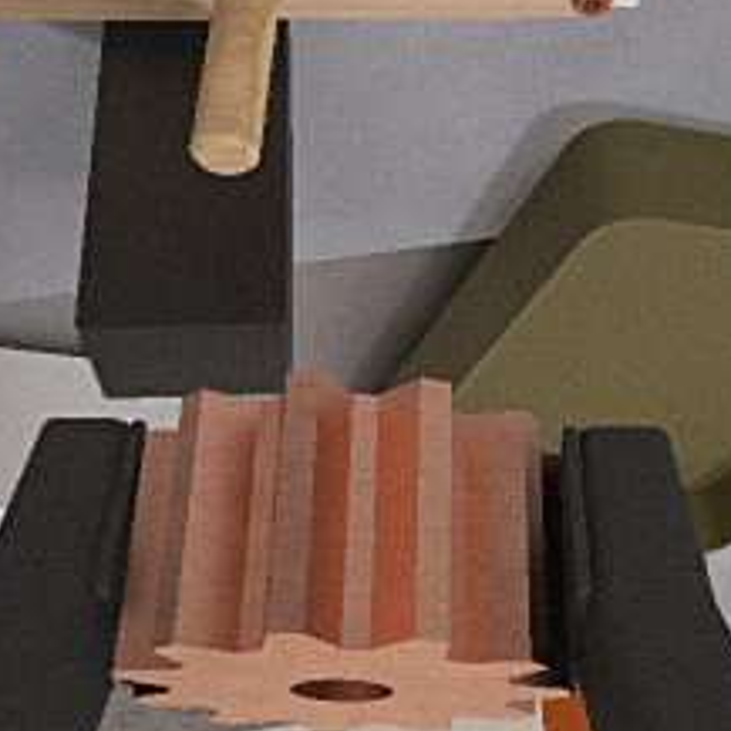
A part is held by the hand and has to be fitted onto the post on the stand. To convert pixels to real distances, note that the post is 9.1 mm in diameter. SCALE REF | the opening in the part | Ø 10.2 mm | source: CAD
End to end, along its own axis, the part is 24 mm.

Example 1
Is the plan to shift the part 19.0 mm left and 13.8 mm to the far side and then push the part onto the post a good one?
Yes. It's already straight, so go ahead.
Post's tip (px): (223, 160)
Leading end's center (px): (352, 458)
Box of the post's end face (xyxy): [197, 145, 250, 174]
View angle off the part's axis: 69 degrees
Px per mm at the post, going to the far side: 4.2
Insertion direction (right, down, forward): [0.04, -0.85, 0.52]
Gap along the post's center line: 45.3 mm
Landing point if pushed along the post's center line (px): (378, 116)
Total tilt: 1 degree
